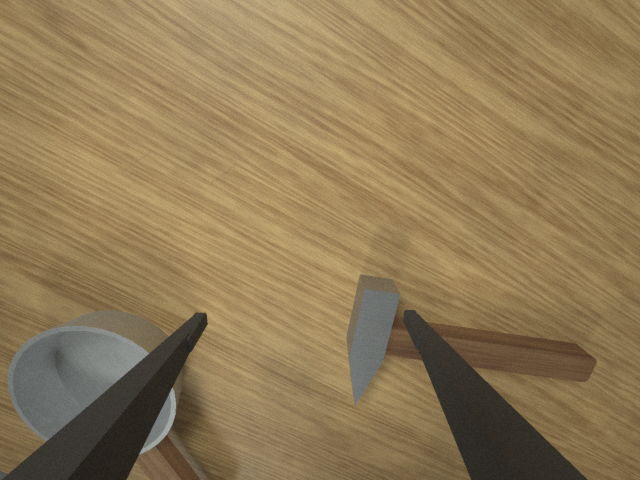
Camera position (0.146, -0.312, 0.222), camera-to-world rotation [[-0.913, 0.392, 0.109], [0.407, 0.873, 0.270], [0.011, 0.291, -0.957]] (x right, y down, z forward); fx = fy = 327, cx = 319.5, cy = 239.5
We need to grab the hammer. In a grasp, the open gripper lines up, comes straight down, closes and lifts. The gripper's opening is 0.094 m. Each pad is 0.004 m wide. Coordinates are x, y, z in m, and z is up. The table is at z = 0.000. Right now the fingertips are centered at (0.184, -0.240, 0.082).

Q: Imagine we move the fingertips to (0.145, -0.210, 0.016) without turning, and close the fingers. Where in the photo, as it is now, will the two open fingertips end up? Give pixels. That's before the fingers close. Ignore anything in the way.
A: (310, 281) and (447, 280)

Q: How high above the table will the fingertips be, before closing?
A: 0.016 m

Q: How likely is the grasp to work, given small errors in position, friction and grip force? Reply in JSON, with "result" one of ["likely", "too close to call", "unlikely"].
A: {"result": "unlikely"}

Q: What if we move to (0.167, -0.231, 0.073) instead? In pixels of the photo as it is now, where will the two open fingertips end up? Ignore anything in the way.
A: (252, 310) and (437, 308)

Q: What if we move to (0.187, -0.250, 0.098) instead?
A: (177, 321) and (398, 319)

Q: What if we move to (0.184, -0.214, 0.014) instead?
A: (256, 296) and (390, 295)
